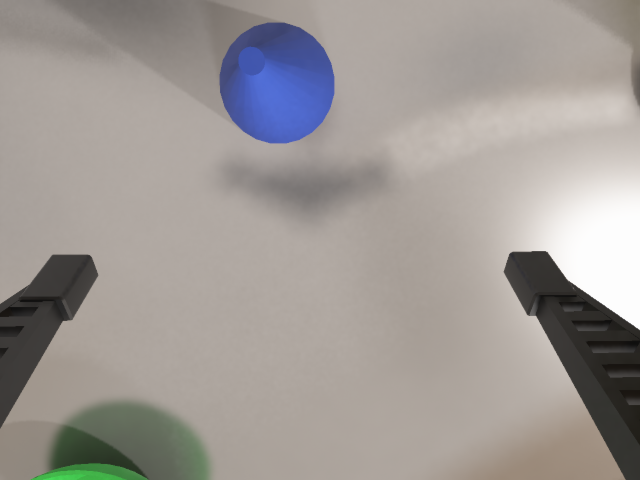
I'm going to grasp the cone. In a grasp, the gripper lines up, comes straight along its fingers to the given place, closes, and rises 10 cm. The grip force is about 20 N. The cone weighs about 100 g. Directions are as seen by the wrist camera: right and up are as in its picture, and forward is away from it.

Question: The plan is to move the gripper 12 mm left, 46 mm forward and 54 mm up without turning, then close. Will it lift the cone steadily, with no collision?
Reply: No
